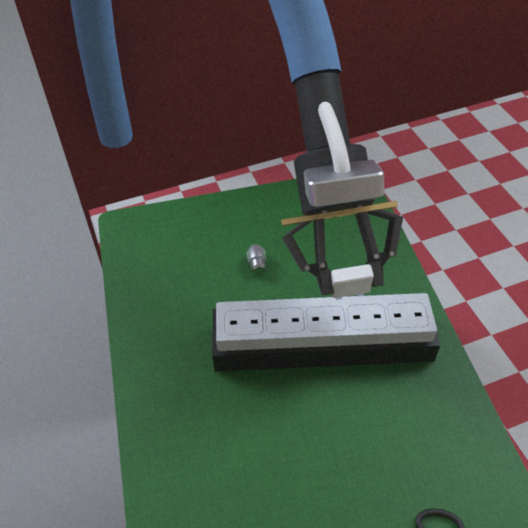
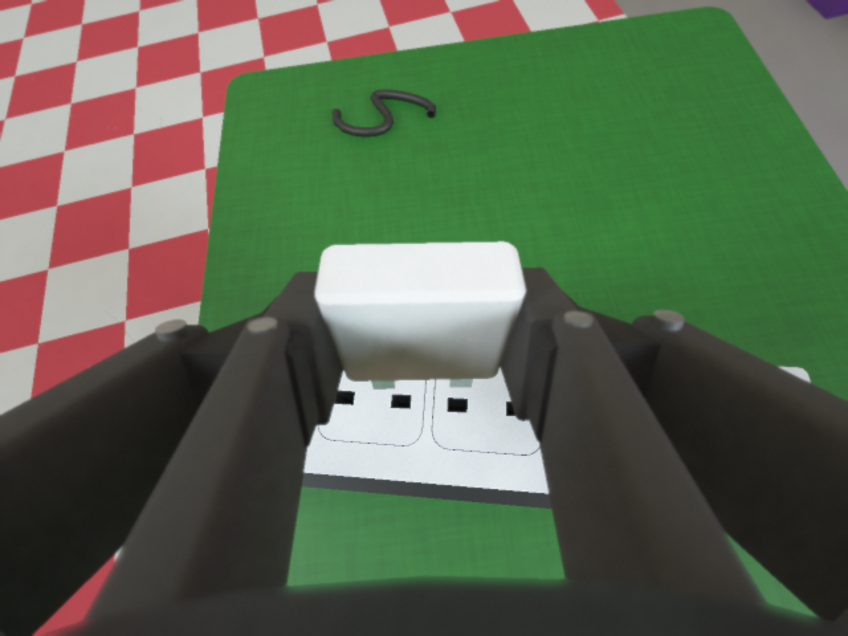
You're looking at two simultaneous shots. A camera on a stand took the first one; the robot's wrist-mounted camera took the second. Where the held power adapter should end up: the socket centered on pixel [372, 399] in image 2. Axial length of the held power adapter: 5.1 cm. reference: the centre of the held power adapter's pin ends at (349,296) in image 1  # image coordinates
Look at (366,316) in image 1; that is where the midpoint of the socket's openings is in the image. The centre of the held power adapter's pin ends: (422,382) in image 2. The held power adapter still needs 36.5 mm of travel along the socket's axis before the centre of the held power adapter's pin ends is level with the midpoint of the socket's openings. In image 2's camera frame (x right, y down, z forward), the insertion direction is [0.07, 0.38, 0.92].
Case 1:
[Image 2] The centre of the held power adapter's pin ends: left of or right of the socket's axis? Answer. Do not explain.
Right
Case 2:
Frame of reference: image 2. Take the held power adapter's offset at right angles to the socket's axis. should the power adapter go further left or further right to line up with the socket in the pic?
further left
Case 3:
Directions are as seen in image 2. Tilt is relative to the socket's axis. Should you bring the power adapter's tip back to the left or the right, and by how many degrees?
The right, 3.6°
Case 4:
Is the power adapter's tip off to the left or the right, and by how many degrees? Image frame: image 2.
The left, 3.6°
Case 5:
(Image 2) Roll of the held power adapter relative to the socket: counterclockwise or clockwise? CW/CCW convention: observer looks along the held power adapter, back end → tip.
Counterclockwise
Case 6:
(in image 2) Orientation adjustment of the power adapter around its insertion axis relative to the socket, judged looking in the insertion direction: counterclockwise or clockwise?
clockwise
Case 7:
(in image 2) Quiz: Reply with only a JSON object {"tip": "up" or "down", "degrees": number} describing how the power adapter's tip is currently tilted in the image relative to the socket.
{"tip": "down", "degrees": 11.8}
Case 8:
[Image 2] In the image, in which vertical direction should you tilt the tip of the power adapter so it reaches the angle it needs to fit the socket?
Up
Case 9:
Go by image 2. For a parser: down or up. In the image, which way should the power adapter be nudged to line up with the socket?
up
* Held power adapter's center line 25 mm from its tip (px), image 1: (350,285)
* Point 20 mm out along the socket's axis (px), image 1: (369,305)
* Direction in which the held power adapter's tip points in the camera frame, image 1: [0.05, 0.47, 0.88]
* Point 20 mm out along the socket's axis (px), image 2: (361,388)
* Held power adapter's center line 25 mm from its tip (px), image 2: (421,338)
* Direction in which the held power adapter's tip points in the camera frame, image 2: [0.00, 0.56, 0.83]
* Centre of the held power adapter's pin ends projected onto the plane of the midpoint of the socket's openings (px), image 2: (429,404)
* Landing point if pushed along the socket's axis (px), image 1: (346,317)
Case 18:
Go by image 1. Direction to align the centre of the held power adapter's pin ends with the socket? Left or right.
Right
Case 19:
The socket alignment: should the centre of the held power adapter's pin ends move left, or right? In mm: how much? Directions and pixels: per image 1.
21.3 mm right
